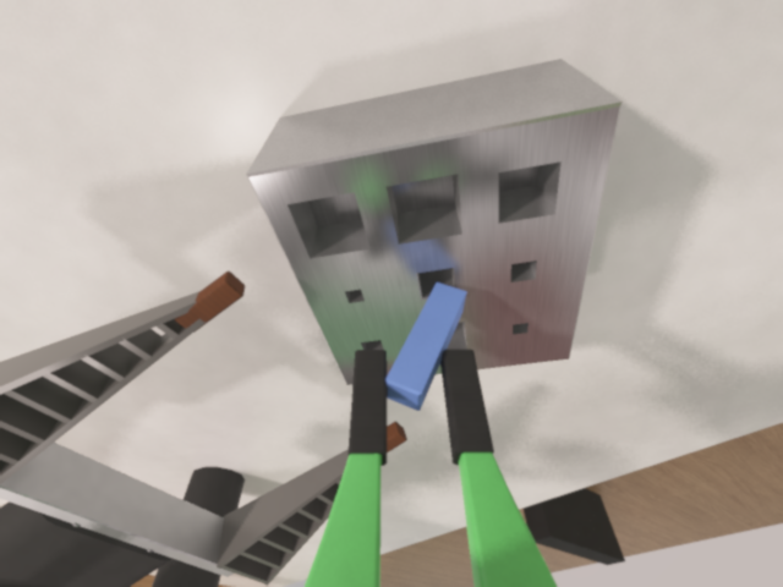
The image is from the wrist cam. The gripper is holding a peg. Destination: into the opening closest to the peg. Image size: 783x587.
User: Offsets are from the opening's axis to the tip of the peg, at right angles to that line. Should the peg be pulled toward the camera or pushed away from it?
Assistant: pulled

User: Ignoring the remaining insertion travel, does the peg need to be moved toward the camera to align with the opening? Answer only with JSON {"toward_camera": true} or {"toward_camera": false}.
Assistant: {"toward_camera": true}

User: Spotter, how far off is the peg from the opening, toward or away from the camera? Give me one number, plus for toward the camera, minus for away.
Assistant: -4 mm

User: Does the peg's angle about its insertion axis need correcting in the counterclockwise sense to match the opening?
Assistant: Yes.

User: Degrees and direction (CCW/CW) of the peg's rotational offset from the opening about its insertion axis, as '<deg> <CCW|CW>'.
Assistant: 11 CW

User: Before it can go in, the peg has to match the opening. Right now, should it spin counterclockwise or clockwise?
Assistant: counterclockwise

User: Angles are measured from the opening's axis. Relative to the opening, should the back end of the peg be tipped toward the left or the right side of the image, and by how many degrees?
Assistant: Toward the right side, 26 degrees

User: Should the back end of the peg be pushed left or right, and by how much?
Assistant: Right, 26°

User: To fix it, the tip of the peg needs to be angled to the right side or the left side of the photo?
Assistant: It needs to be angled to the left side.

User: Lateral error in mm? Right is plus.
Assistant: 4 mm

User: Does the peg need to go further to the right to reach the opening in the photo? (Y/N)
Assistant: N
